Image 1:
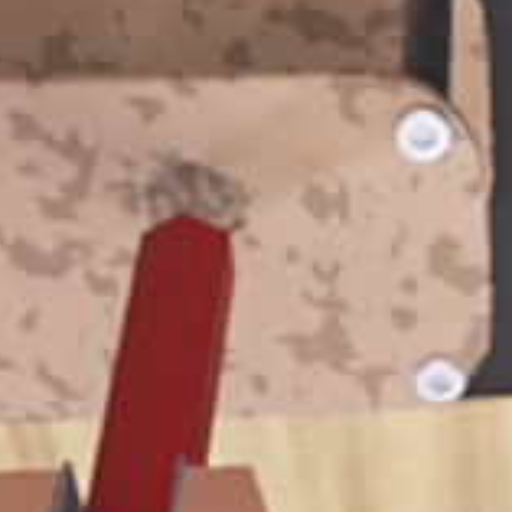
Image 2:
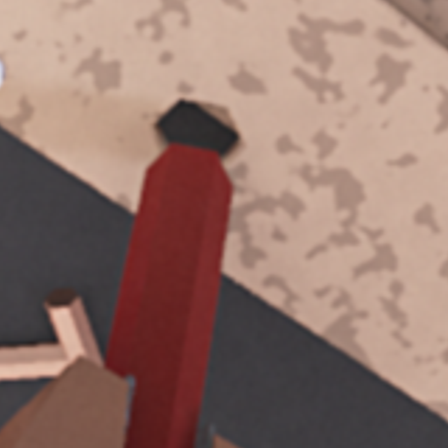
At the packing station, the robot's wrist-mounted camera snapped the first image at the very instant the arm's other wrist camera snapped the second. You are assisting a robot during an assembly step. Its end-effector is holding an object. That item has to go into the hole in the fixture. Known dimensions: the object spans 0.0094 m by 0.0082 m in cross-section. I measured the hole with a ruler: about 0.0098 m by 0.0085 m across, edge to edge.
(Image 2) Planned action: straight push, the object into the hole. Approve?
Yes. It's lined up and straight, so guide it straight in.
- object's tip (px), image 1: [188, 253]
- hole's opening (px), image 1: [196, 207]
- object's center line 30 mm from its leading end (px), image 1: [150, 471]
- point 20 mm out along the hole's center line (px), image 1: [173, 339]
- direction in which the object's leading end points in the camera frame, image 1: [-0.02, -0.71, 0.70]
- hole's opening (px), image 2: [197, 136]
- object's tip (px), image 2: [189, 178]
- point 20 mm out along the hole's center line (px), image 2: [175, 256]
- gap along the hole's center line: 7.3 mm
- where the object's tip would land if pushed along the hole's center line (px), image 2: [197, 136]
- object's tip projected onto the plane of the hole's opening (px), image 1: [196, 207]
